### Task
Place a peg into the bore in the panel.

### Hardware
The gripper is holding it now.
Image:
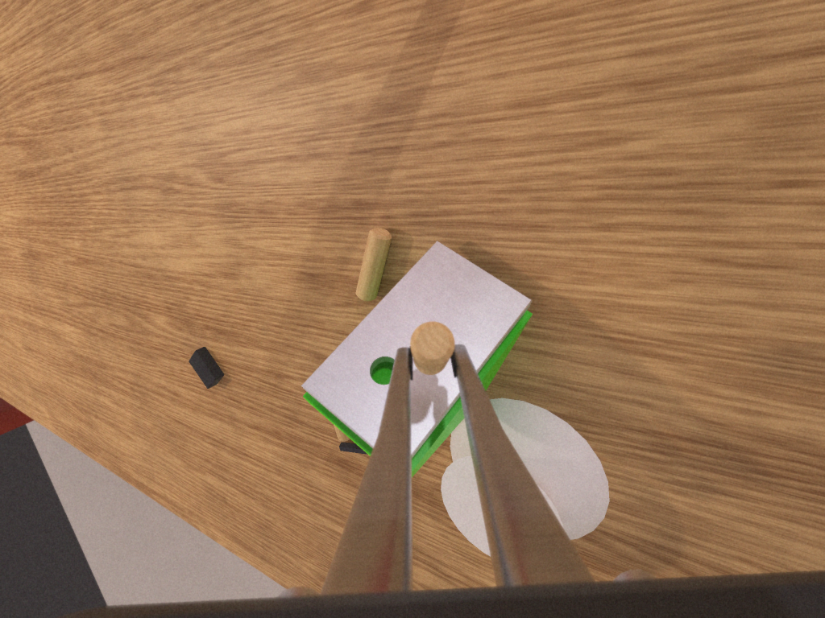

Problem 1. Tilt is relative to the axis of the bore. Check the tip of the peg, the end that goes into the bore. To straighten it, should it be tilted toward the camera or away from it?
Toward the camera
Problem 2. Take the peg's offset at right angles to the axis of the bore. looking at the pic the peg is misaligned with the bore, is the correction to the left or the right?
to the left
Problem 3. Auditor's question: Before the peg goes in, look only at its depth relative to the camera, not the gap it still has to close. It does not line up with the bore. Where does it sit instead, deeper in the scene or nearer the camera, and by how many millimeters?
Nearer the camera, 6.9 mm
